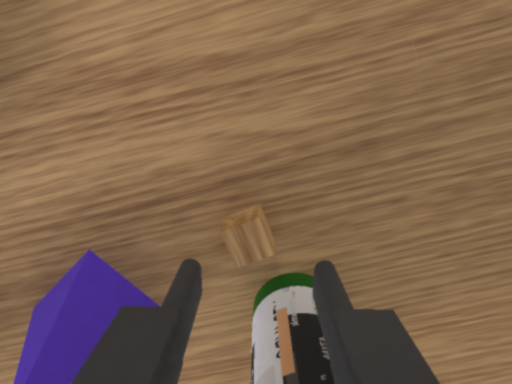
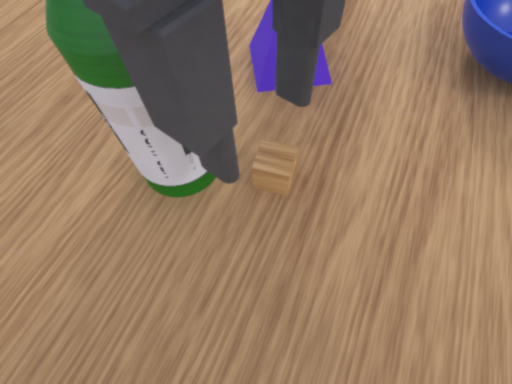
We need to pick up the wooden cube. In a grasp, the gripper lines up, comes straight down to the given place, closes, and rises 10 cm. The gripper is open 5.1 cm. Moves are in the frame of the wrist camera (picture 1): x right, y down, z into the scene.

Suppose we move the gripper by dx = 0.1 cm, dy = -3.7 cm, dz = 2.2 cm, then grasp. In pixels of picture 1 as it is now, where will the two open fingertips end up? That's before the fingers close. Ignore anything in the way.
(210, 197) and (306, 198)

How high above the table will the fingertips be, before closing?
1.3 cm

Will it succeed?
No.

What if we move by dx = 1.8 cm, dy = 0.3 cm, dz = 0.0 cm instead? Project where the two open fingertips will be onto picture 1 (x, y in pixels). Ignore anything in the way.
(241, 285) and (352, 286)

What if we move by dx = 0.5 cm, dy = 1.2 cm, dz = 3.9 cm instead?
(221, 281) and (309, 282)
